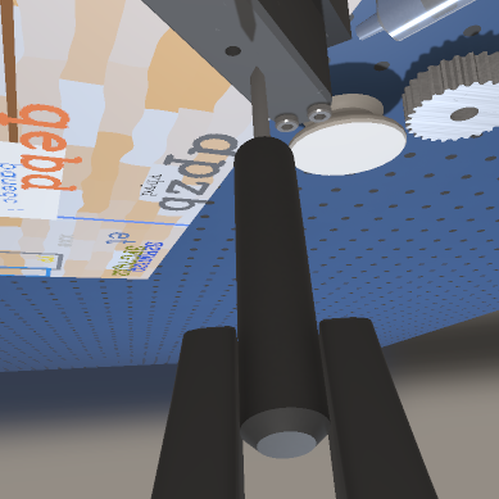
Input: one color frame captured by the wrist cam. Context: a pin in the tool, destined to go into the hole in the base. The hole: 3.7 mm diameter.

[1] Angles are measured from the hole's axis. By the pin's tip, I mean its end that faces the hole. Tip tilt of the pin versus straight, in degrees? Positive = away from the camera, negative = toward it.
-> +28.6°

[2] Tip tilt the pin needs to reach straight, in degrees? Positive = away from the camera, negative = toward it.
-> -28.6°

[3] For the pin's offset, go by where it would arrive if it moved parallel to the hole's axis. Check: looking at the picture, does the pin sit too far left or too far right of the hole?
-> Too far right
